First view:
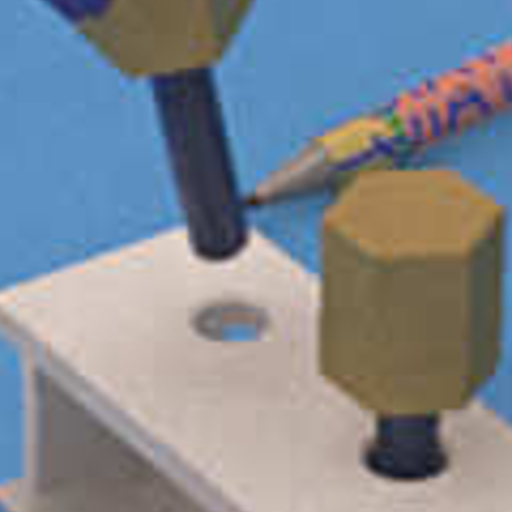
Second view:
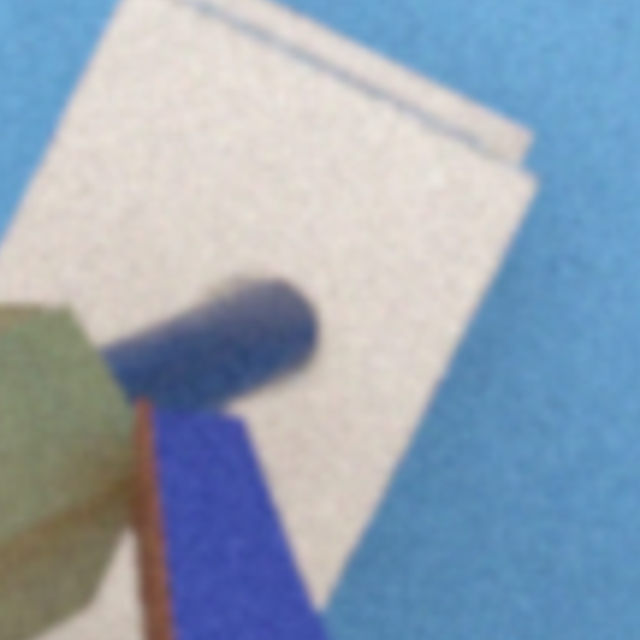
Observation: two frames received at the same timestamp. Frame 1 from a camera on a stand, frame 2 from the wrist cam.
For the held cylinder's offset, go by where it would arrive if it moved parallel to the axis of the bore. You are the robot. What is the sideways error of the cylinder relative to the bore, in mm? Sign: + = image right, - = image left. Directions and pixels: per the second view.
+2.1 mm

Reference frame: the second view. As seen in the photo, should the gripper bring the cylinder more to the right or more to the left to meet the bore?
It should bring it more to the left.

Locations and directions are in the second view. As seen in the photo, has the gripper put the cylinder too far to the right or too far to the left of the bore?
It has put it too far to the right.

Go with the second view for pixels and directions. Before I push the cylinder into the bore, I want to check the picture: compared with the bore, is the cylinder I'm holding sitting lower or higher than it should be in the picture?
higher

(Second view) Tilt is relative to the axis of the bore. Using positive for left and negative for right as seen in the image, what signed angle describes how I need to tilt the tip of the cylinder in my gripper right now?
20°
